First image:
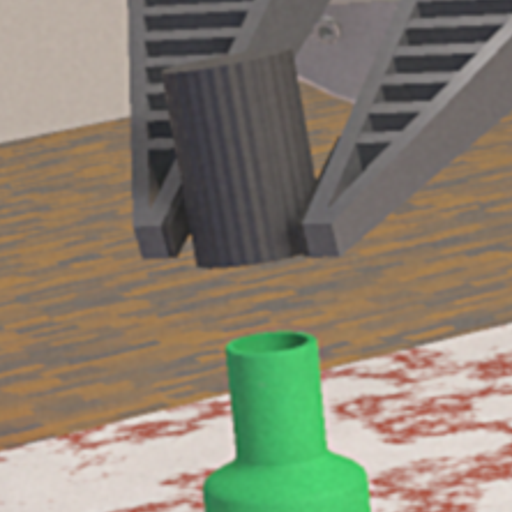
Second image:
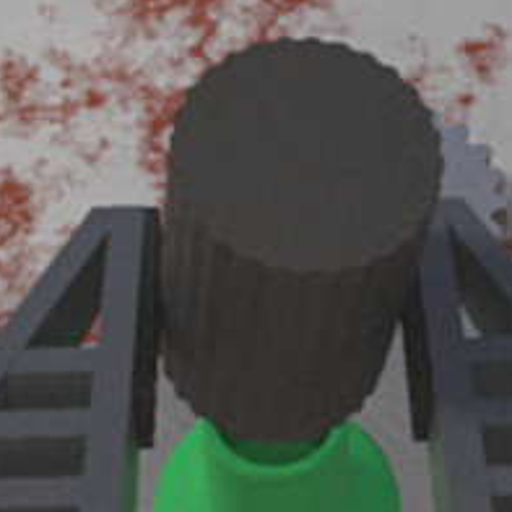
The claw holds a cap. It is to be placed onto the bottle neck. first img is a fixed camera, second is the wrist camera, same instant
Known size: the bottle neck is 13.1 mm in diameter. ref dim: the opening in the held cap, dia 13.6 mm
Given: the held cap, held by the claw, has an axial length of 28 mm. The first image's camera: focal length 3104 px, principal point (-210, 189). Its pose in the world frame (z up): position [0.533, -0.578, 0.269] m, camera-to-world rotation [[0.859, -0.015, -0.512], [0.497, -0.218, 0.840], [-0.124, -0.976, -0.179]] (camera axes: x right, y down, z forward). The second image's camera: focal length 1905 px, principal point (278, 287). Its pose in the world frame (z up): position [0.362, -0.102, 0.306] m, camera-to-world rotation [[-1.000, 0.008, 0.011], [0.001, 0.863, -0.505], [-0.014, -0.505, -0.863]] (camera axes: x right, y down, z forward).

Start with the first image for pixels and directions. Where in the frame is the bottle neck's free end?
(270, 342)

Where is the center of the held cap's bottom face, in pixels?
(261, 254)

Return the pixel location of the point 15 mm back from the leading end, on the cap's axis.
(243, 151)

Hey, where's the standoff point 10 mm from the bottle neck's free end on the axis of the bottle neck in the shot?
(263, 274)

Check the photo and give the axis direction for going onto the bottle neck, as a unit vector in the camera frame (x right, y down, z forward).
[0.12, 0.98, 0.18]

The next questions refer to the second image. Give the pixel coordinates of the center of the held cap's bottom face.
(272, 337)

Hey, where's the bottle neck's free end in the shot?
(273, 409)

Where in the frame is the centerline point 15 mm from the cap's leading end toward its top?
(289, 246)

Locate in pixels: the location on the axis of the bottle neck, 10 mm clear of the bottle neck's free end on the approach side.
(272, 354)

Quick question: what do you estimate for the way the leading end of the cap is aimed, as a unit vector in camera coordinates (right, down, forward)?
[-0.09, 0.47, 0.88]

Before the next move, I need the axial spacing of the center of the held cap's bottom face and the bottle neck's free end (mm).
12.9

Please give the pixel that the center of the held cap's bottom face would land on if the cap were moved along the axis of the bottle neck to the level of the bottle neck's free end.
(274, 409)

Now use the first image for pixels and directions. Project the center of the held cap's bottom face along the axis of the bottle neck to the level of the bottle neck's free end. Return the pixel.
(270, 342)

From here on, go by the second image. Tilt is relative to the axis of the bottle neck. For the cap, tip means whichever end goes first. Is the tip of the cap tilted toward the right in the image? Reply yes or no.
no

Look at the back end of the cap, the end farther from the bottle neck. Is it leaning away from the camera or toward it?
Toward it

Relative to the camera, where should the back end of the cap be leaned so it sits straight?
Away from the camera

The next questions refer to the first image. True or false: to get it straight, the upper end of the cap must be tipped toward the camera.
True
